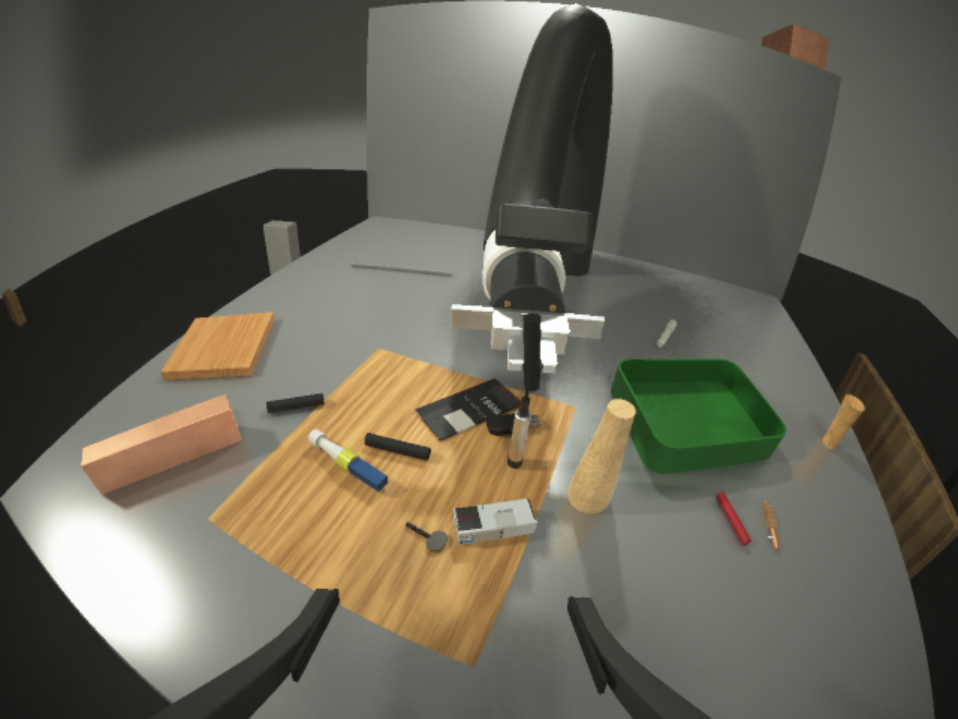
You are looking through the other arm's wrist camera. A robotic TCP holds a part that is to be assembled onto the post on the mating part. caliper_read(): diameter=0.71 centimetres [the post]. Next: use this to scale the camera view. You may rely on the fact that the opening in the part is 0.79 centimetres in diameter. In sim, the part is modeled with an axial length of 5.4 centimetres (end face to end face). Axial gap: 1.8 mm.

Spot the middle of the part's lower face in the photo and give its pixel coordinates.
(531,386)

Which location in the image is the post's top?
(527,388)

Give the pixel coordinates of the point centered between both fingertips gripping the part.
(532,368)

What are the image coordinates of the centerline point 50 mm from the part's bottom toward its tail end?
(532,323)

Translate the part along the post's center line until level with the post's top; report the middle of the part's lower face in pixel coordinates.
(531,388)

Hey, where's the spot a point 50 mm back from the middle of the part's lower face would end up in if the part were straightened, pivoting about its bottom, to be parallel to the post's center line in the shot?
(542,323)

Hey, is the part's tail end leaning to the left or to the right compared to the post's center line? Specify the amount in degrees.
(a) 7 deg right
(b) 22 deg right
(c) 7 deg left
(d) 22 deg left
c

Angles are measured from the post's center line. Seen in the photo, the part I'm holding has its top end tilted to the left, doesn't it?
Yes

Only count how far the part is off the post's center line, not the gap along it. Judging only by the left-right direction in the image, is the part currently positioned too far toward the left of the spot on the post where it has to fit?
No

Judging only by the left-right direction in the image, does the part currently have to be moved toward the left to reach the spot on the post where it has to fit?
Yes
